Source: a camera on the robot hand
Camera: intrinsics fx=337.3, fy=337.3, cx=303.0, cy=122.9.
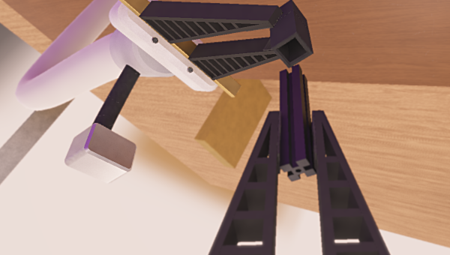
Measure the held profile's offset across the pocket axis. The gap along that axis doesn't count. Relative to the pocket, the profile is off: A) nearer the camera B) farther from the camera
B
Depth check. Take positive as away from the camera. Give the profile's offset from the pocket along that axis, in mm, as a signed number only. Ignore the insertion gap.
+5.5
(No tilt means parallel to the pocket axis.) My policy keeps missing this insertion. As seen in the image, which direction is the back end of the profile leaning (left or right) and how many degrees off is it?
Left, 2 degrees
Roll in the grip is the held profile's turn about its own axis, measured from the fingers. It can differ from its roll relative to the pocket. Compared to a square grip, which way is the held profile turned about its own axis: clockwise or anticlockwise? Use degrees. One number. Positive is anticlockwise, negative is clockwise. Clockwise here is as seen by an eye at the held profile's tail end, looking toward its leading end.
24
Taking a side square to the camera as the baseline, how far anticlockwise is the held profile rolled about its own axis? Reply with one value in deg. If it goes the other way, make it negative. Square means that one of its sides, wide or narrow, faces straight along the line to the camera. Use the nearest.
22
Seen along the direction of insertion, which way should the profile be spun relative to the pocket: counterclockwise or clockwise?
It should be spun counterclockwise.
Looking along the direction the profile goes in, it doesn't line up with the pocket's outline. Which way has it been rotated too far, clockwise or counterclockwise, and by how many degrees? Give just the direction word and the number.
clockwise 10
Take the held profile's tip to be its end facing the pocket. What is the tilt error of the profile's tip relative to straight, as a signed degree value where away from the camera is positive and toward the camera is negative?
+2°
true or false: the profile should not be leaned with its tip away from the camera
true
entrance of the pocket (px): x=292, y=51
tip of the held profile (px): x=293, y=75
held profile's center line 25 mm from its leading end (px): x=295, y=111
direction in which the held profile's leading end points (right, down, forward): [-0.05, -0.70, 0.71]
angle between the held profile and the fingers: 4°
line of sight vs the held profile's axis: 36°
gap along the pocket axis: 11.7 mm
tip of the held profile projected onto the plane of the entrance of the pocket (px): x=291, y=60
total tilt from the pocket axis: 3°
